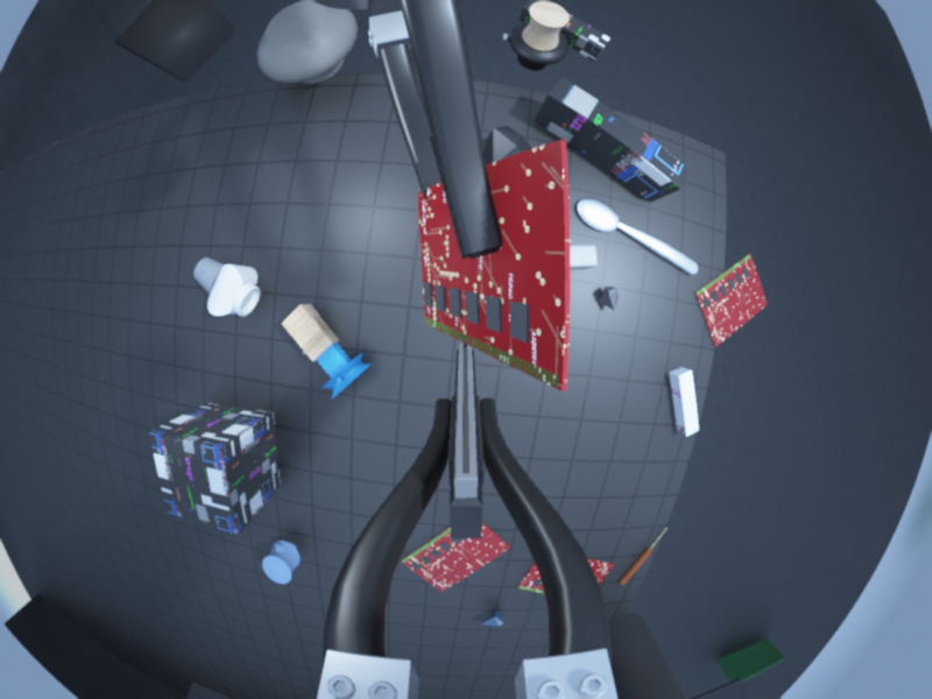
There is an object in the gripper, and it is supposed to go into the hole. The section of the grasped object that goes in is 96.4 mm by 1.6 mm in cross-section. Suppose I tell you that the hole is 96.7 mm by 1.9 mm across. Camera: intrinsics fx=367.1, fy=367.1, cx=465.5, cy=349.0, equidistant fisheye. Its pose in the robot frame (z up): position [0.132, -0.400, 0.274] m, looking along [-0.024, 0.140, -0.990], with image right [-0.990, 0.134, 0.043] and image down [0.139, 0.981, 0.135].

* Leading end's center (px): (475, 347)
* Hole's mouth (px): (465, 384)
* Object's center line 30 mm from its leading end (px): (471, 264)
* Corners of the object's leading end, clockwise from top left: (427, 325), (430, 324), (560, 387), (555, 388)
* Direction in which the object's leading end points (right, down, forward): [0.04, 0.96, 0.29]
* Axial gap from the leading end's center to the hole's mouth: 13 mm
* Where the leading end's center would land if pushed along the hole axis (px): (474, 379)
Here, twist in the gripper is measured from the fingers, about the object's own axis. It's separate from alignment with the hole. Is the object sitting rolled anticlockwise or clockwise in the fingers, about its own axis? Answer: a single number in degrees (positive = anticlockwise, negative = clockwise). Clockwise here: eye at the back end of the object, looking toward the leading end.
+15
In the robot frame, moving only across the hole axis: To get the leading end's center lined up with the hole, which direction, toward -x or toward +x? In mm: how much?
+x, 4 mm
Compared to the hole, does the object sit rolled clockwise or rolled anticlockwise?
Anticlockwise
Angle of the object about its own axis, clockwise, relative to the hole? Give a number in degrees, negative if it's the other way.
-27
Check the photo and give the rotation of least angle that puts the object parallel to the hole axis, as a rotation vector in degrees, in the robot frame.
[-7, 0, -2]
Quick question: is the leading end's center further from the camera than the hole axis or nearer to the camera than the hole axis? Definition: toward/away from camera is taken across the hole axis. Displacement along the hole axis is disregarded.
Further
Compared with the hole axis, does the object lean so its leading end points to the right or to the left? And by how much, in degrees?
Right, 2 degrees
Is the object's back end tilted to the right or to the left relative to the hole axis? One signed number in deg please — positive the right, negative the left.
-2
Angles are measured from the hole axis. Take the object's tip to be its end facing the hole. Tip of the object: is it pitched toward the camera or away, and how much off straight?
Toward, 6°
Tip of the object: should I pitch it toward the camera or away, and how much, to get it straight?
Away, 6°
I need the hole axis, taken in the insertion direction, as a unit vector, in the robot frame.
[0.11, 0.96, -0.27]
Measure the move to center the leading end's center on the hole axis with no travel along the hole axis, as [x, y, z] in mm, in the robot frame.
[3.8, 0.6, 3.7]
